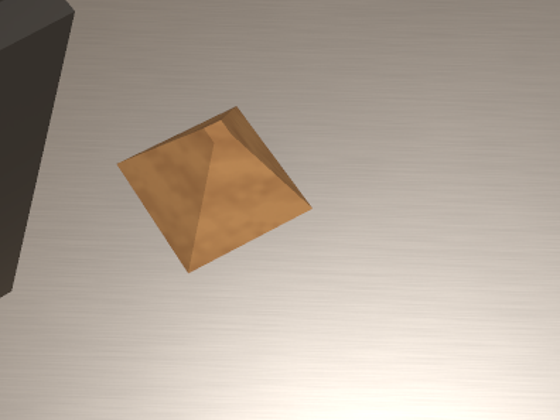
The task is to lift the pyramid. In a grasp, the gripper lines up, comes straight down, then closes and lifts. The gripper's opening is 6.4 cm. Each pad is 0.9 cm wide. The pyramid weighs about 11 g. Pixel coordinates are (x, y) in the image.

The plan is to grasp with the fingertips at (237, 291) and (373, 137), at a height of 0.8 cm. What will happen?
The fingers miss it, and close on air.
